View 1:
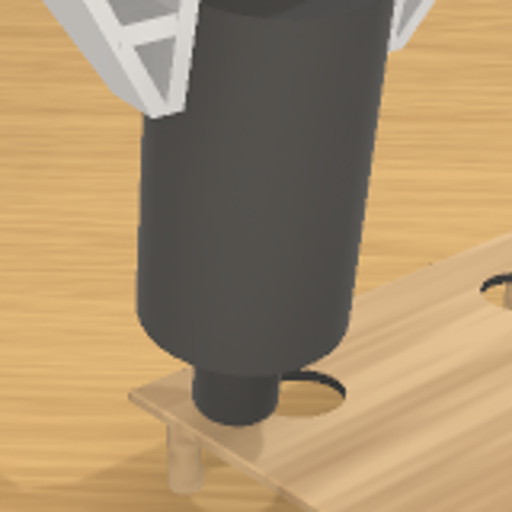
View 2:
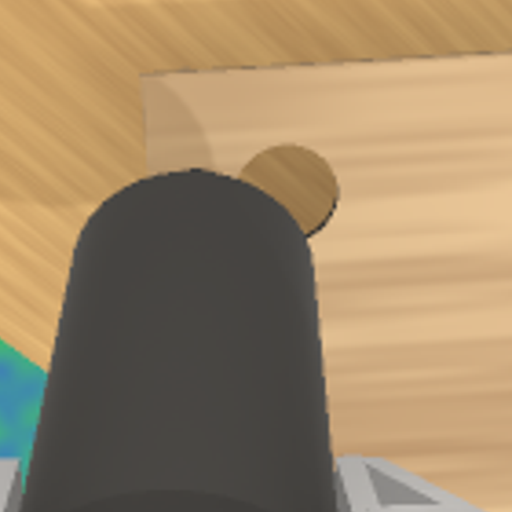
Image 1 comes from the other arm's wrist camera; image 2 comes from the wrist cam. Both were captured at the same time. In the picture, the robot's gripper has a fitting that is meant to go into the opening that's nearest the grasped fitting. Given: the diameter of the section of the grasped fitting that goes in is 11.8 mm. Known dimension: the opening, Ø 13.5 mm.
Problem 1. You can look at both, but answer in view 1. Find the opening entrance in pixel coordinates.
[298, 393]
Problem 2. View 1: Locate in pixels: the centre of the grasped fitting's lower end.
[234, 399]
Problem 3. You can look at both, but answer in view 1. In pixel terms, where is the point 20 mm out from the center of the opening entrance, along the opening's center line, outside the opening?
[300, 264]
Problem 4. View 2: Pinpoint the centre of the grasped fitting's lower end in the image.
[196, 208]
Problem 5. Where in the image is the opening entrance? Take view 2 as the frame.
[285, 195]
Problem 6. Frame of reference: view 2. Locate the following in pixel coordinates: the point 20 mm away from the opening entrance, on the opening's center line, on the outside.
[301, 254]
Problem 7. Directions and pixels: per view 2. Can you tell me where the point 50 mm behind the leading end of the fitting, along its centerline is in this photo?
[181, 488]
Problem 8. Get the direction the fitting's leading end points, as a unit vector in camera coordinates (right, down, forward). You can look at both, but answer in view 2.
[0.01, -0.60, 0.80]
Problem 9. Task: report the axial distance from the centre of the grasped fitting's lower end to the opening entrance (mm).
3 mm
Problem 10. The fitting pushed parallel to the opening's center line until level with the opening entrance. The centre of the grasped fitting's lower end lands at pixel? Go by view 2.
[196, 199]
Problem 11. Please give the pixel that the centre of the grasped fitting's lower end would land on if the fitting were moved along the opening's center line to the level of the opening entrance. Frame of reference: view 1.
[235, 420]
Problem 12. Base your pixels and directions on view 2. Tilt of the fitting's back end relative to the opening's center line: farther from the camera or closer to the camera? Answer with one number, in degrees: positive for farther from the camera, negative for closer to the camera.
+10.1
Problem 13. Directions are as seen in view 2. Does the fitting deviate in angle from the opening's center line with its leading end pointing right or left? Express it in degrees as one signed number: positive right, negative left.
+4.2
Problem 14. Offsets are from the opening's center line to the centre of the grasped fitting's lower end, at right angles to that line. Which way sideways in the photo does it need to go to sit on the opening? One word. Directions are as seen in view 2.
right
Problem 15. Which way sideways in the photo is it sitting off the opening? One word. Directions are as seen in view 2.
left
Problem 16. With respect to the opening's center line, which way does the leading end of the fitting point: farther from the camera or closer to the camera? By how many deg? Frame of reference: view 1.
Farther, 10.0 degrees
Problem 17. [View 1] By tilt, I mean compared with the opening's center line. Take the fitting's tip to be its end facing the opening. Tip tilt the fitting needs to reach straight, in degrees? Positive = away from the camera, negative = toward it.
-10.0°
